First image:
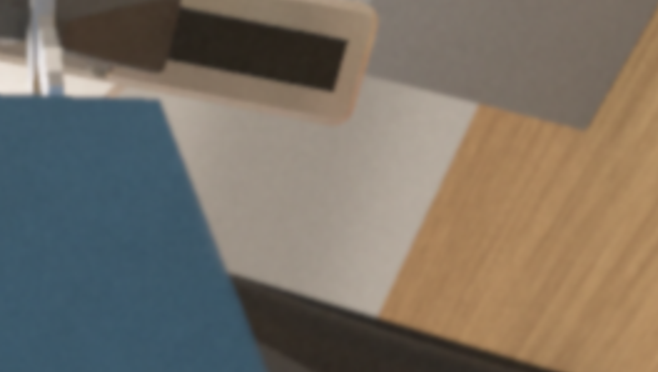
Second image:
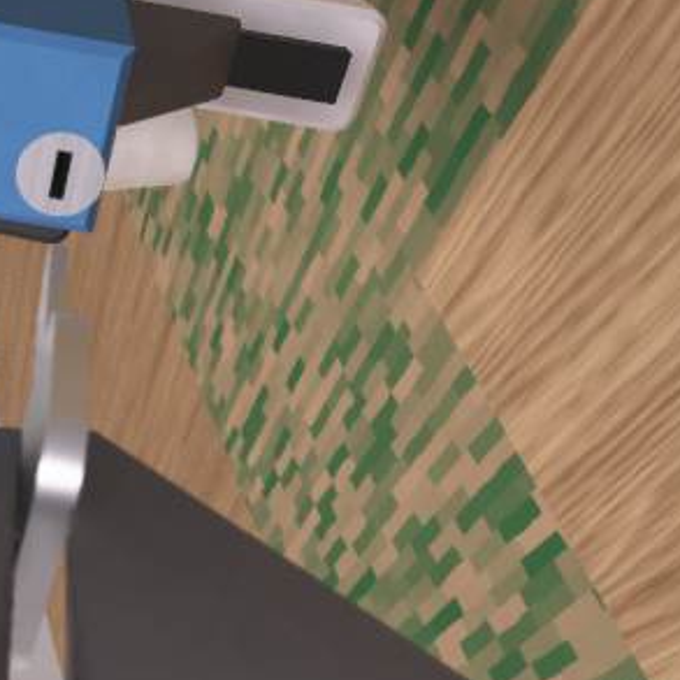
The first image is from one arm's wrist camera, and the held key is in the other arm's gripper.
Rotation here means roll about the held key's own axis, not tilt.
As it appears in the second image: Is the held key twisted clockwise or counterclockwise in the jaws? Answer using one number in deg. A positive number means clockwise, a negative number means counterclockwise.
10.9
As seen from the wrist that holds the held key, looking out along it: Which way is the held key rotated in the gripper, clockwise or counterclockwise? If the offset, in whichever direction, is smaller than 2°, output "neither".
clockwise
